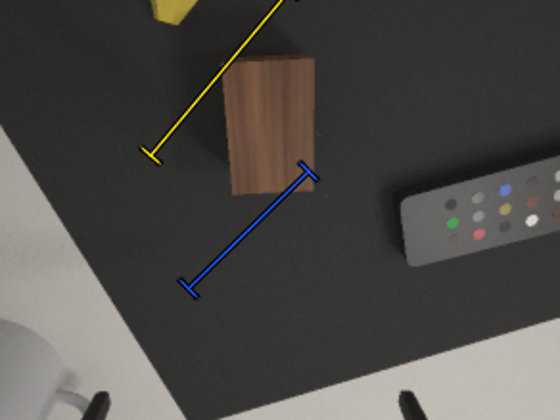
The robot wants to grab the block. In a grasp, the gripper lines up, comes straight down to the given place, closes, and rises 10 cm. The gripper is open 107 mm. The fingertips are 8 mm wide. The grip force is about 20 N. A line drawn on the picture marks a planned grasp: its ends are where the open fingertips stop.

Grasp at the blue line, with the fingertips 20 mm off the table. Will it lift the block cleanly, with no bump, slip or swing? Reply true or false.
false
